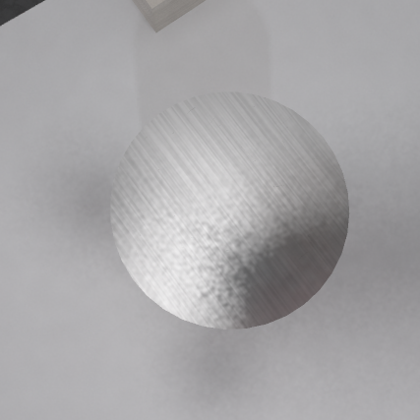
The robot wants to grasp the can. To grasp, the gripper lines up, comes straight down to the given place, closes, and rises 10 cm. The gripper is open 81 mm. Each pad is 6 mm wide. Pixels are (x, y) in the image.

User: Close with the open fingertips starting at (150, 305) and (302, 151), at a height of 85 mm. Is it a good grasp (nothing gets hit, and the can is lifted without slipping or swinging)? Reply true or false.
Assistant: true
